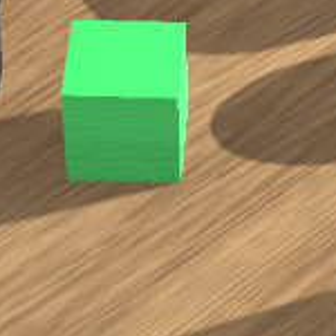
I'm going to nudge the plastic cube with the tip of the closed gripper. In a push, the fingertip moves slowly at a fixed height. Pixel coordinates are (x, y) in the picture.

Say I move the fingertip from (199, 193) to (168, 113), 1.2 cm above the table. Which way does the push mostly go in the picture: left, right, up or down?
up

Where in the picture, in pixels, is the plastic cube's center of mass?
(126, 101)

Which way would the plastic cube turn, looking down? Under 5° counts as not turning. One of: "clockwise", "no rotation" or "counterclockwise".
counterclockwise
